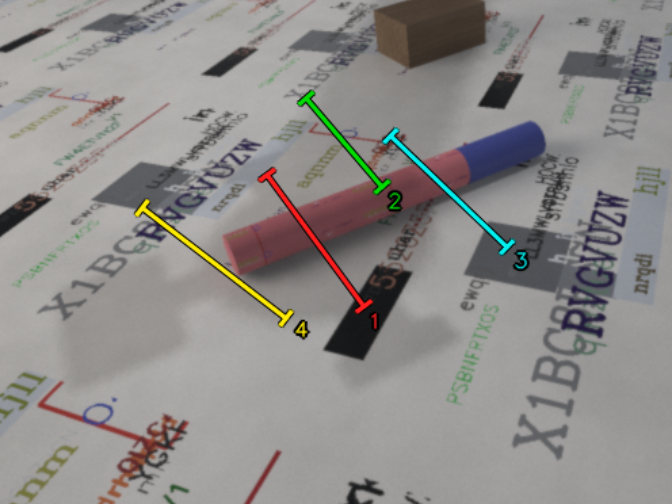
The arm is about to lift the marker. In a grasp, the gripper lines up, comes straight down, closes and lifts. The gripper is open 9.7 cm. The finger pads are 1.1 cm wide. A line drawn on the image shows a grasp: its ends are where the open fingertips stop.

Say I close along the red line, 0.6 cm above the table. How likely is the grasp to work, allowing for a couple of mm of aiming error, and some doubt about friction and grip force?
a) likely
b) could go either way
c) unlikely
a
